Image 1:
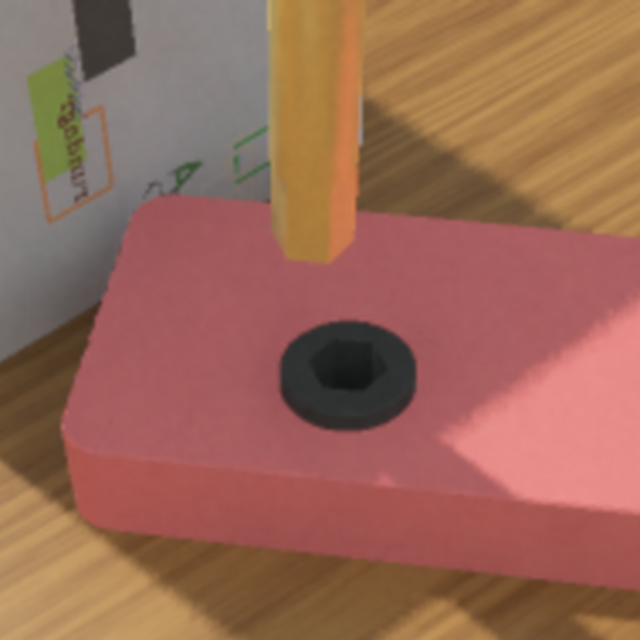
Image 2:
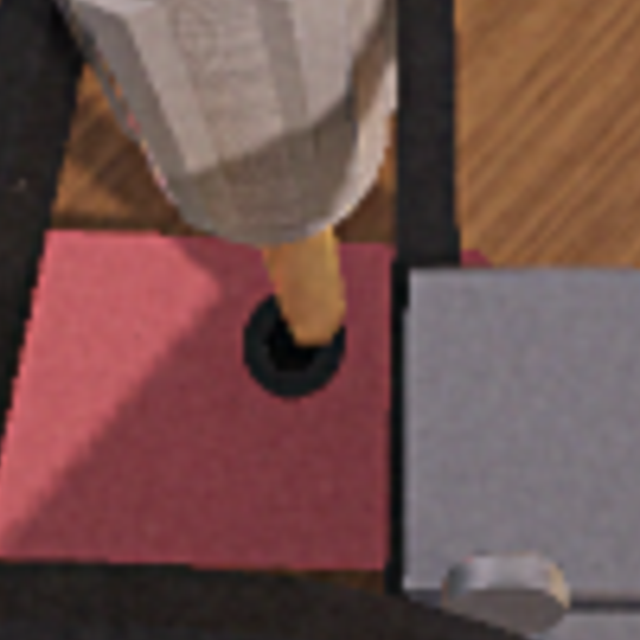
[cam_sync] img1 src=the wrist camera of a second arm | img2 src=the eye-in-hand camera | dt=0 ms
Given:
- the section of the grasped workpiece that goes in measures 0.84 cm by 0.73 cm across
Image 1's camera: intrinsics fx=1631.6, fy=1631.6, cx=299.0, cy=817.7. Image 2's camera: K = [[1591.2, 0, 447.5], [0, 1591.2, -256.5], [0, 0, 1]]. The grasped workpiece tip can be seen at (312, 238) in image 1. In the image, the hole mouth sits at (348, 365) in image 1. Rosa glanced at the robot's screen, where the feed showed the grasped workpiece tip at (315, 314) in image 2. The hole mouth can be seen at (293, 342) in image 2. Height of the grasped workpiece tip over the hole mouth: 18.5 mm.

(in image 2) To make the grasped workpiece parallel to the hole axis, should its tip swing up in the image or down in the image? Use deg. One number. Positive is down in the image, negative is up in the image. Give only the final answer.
-6
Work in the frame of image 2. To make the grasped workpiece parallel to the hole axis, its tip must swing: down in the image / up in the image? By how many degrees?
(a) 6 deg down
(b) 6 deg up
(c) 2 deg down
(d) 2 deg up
b
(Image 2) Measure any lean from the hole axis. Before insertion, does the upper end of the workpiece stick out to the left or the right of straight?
left
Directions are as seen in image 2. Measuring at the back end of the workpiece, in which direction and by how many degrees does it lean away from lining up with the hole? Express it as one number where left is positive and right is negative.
+2°
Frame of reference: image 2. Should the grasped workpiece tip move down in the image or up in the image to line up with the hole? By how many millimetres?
2 mm down
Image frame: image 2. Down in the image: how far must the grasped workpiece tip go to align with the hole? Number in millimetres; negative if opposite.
2
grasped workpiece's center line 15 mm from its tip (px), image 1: (314, 115)
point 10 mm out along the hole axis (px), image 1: (348, 292)
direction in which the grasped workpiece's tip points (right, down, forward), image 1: [-0.01, 0.43, 0.90]
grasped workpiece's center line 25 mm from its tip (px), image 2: (305, 273)
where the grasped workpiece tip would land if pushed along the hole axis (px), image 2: (317, 324)
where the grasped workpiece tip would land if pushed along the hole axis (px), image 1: (314, 378)
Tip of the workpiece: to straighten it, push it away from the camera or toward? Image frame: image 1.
Toward
